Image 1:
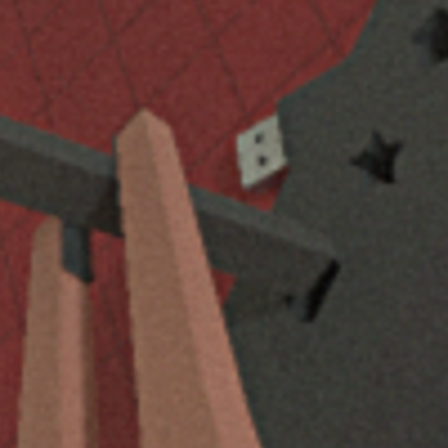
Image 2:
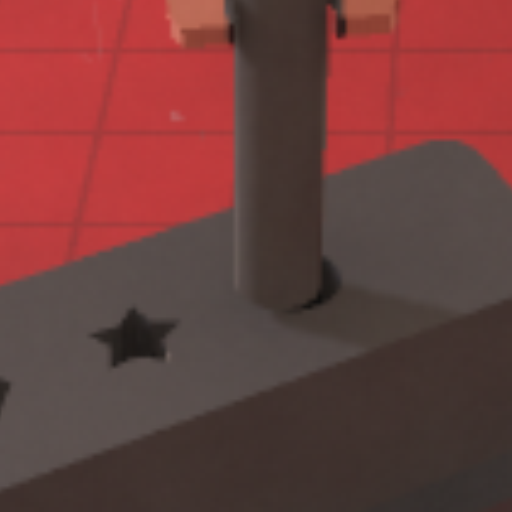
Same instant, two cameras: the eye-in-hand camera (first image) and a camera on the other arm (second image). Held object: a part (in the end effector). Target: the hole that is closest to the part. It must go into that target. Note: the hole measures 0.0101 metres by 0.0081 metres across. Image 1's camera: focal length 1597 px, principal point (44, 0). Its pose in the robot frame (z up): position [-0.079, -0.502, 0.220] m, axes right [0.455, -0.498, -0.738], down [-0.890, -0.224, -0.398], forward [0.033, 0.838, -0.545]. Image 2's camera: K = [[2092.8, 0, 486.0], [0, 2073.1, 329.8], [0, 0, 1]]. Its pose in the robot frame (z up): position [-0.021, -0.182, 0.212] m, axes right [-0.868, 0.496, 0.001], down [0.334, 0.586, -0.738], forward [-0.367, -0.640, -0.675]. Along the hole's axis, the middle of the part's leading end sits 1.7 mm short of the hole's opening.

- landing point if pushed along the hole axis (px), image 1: (317, 267)

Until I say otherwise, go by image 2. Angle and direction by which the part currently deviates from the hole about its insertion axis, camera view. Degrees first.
22° clockwise

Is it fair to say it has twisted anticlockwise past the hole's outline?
No

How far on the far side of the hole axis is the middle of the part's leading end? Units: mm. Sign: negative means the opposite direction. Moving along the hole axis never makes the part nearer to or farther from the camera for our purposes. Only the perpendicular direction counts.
-2
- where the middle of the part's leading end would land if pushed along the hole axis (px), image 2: (278, 293)
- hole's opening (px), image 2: (296, 280)
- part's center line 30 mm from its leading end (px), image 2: (281, 55)
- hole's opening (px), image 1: (313, 287)
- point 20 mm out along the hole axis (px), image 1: (214, 241)
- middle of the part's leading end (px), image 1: (309, 264)
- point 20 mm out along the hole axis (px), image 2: (284, 139)

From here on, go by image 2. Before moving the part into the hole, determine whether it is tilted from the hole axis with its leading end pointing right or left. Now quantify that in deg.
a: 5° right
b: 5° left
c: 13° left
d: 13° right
b
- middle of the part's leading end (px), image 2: (277, 281)
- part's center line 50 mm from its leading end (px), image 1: (23, 165)
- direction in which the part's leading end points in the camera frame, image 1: [0.78, 0.33, 0.54]
